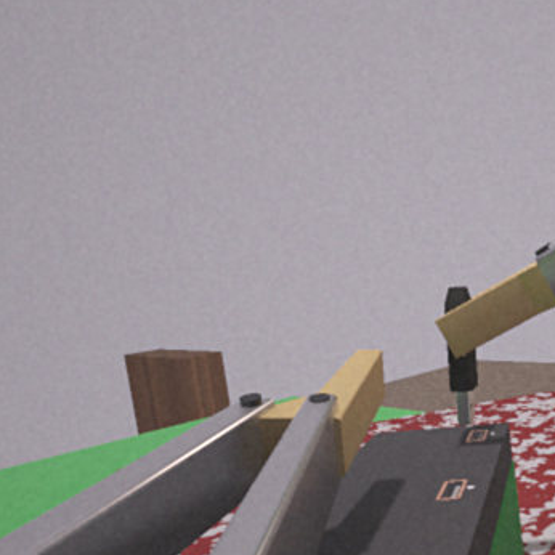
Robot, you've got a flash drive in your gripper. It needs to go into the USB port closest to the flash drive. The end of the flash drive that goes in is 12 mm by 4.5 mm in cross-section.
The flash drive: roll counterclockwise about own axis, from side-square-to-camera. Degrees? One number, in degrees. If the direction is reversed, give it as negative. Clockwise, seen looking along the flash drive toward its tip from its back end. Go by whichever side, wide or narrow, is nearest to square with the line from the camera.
-9.7
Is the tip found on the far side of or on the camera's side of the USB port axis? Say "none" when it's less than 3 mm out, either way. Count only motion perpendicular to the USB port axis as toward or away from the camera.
none
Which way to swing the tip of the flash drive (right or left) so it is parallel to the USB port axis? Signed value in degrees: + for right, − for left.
2.6
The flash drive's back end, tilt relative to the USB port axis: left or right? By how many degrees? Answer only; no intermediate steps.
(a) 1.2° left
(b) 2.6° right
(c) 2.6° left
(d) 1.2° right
b
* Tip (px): [466, 422]
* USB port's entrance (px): [477, 435]
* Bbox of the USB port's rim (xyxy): [468, 430, 486, 441]
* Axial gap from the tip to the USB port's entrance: 5.3 mm
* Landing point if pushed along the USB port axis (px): [468, 436]
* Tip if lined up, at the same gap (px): [475, 421]
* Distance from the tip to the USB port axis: 3.3 mm
